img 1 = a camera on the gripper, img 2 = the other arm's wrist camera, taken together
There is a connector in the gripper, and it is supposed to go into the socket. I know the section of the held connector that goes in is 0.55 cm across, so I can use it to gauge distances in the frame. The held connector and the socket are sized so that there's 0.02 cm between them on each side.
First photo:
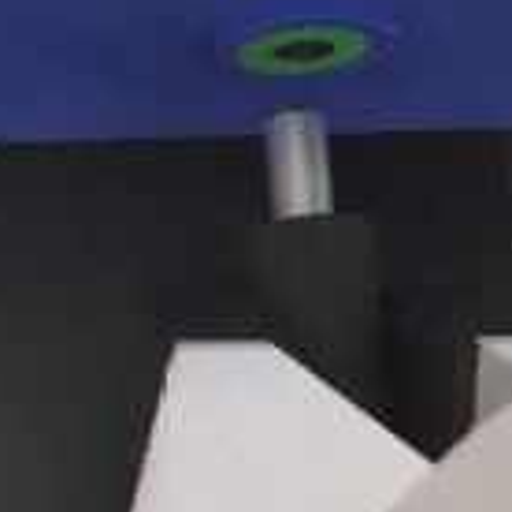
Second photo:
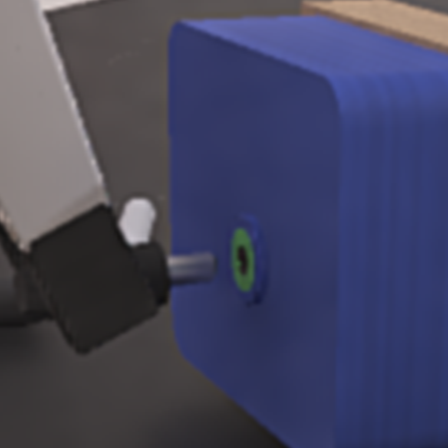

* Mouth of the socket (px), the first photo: [302, 51]
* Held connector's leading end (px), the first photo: [293, 112]
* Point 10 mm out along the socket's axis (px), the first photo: [308, 158]
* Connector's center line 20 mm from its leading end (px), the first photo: [314, 328]
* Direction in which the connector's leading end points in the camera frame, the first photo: [-0.07, -0.99, 0.12]
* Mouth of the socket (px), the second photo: [243, 260]
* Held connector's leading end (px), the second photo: [214, 266]
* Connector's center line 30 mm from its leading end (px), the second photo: [59, 286]
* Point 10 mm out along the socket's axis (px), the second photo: [192, 265]
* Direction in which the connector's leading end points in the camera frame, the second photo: [0.91, -0.18, 0.38]
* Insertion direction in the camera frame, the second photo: [0.92, -0.15, 0.35]
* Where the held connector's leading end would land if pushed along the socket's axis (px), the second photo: [241, 263]
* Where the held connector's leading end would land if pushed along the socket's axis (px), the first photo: [289, 55]
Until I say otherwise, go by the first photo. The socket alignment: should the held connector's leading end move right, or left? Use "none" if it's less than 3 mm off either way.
none
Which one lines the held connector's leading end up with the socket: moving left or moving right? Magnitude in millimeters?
Right, 1.1 mm
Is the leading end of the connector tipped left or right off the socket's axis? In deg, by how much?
Left, 2°
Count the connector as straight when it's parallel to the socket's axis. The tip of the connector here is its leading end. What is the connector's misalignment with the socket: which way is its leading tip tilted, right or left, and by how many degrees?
Left, 2 degrees
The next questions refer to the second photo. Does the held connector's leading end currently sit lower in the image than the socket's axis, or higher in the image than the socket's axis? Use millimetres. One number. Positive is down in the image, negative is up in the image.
0.6
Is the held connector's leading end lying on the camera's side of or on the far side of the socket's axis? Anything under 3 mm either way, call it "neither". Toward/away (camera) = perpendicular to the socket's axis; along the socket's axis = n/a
neither
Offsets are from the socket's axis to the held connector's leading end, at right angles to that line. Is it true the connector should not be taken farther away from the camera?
Yes
